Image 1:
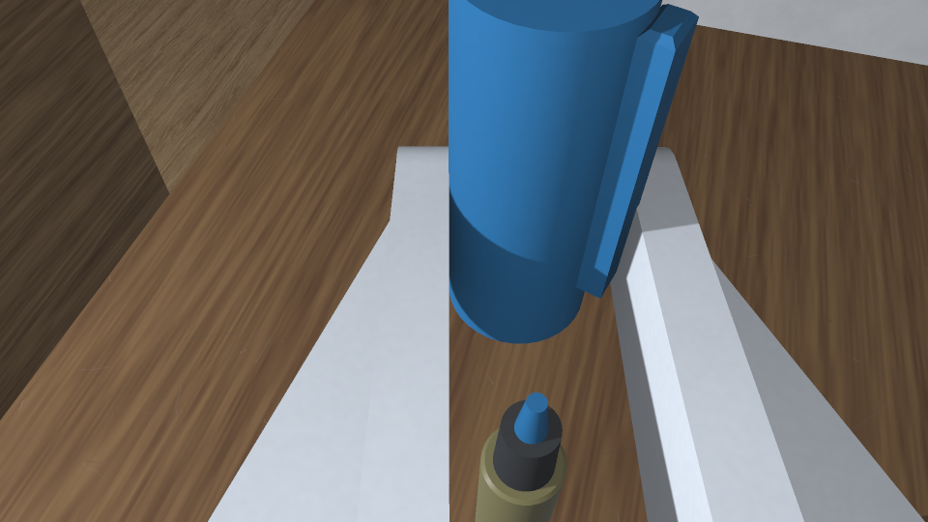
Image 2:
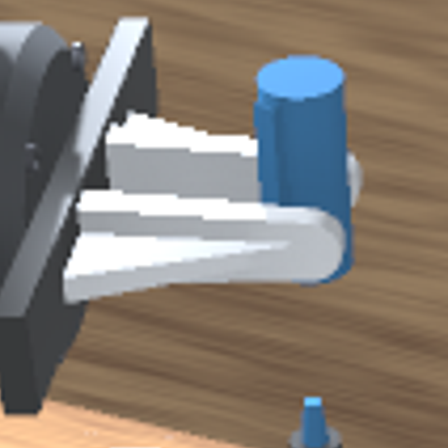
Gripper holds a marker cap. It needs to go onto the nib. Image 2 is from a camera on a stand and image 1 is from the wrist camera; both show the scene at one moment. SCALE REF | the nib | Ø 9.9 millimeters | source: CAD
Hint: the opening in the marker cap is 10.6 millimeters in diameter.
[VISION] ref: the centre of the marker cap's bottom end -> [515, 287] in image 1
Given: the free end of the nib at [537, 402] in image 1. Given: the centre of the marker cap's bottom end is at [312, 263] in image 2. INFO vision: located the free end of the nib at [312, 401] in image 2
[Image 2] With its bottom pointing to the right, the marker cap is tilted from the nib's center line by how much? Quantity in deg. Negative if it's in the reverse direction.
0
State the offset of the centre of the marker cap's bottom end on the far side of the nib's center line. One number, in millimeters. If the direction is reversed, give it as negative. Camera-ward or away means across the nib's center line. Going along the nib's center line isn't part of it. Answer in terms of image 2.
4.5
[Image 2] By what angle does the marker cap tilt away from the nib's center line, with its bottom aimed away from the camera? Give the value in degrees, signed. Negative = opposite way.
0
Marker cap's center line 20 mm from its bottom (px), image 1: [533, 147]
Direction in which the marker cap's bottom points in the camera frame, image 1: [-0.02, 0.61, 0.79]
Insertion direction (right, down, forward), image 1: [-0.02, 0.61, 0.79]
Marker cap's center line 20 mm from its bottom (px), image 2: [305, 161]
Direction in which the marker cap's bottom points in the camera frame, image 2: [0.00, 0.81, 0.58]
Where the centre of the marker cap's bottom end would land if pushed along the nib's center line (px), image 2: [320, 386]
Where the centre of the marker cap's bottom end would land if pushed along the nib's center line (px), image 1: [501, 397]
